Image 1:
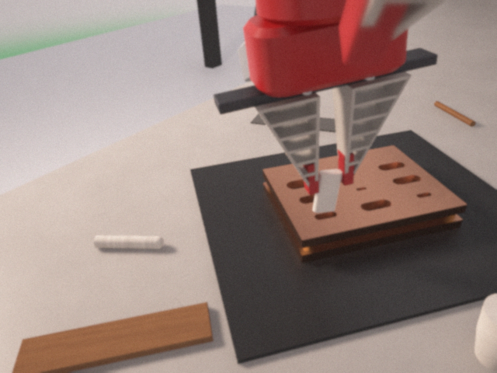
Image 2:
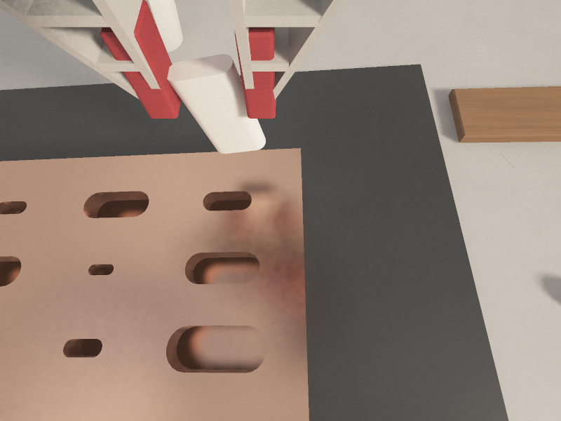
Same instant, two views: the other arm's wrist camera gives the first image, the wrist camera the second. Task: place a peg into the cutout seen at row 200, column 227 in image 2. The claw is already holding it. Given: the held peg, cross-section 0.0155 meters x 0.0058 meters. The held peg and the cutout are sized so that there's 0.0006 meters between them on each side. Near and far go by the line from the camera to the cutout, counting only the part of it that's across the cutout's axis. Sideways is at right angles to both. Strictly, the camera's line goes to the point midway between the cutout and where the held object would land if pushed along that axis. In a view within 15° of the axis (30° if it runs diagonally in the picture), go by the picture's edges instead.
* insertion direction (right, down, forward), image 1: [0.07, 0.84, 0.54]
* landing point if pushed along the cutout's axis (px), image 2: [249, 169]
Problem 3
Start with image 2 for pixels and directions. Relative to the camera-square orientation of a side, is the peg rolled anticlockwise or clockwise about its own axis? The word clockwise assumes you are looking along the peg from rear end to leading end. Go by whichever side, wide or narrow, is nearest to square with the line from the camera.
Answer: clockwise
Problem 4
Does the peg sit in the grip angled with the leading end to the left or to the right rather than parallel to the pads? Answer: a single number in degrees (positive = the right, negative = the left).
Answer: 11
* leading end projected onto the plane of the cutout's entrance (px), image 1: [322, 227]
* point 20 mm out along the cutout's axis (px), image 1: [327, 192]
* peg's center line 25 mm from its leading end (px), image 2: [206, 81]
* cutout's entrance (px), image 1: [325, 215]
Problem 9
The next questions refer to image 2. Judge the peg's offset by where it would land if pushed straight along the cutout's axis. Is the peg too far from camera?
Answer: Yes
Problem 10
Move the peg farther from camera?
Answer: No
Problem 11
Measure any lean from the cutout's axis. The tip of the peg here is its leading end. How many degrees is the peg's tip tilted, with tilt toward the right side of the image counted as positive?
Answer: 6°
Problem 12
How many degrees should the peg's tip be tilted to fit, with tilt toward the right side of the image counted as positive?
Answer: -6°
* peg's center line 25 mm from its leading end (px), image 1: [329, 177]
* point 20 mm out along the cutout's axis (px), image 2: [209, 171]
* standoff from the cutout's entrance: 15.4 mm
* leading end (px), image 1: [323, 209]
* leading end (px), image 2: [241, 143]
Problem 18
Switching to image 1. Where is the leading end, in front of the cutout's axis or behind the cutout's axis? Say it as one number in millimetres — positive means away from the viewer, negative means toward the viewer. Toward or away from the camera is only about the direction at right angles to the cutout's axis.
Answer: -13.8
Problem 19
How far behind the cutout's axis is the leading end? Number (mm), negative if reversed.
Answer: -13.8
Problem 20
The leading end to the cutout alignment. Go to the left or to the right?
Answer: right
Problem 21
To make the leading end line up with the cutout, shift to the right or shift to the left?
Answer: right
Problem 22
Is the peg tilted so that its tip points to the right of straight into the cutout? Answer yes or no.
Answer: no
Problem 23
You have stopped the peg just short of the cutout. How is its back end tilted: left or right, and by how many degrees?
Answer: Right, 6°
